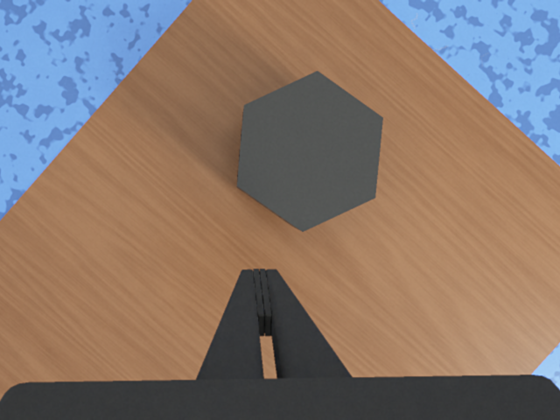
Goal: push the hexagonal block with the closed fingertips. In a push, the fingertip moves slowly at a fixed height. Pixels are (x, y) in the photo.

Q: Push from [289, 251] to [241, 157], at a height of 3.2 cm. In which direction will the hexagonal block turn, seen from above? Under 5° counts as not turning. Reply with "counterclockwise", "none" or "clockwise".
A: clockwise
